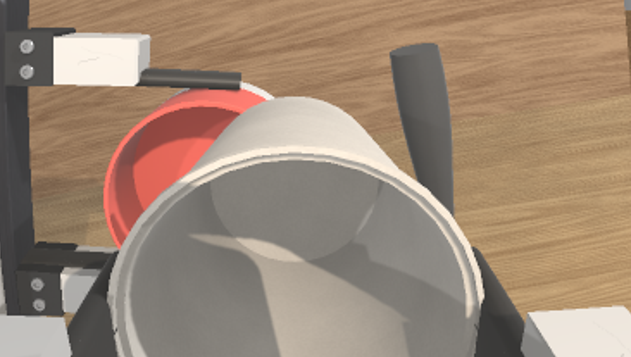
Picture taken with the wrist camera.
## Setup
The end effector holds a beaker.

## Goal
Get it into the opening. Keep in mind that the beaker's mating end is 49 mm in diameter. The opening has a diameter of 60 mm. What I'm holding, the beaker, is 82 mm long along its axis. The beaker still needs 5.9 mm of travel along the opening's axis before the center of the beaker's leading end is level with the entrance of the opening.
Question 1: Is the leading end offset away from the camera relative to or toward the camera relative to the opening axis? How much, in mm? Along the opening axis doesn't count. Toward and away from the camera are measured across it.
toward, 14.7 mm
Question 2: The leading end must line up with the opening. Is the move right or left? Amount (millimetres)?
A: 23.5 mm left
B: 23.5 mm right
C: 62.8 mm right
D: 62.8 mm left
A
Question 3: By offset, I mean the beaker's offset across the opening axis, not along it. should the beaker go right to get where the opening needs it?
no
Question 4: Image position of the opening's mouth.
(205, 206)
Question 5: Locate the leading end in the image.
(294, 183)
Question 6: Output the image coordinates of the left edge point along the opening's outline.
(108, 185)
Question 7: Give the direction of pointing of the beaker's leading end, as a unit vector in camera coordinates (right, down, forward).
[0.00, -0.32, 0.95]
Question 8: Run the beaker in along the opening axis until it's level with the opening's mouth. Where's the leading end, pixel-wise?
(294, 177)
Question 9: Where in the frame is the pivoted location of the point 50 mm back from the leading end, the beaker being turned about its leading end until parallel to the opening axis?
(295, 253)
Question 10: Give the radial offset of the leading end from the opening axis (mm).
27.7 mm
